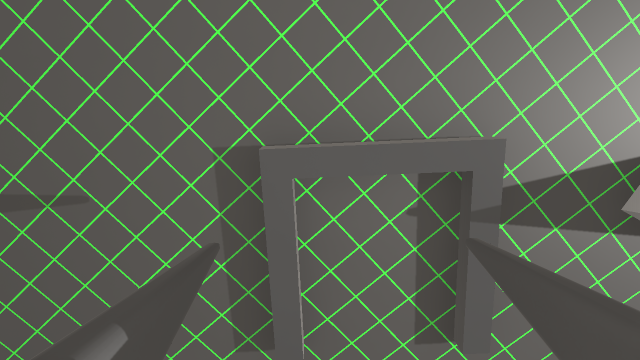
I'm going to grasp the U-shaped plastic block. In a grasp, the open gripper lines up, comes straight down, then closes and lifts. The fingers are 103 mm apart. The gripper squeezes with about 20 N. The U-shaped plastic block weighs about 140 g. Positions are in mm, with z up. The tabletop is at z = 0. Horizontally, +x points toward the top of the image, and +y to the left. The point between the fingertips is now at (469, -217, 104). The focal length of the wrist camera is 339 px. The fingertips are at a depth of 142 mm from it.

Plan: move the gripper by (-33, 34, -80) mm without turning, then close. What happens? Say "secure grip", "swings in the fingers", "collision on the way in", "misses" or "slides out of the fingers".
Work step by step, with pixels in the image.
Open fingertips: (205, 243) and (359, 240)
Their height above the table: 24 mm
Way in: clear.
Between the pads: nothing. They close 7 mm short of it.
Answer: misses

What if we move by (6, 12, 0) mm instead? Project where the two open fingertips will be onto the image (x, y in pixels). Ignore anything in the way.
(189, 233) and (437, 229)

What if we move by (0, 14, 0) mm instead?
(187, 246) and (433, 242)

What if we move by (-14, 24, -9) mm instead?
(174, 267) and (402, 263)

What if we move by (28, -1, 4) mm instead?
(214, 183) and (479, 179)

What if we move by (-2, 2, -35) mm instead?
(235, 221) and (433, 218)

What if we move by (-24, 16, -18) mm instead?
(200, 278) and (412, 274)
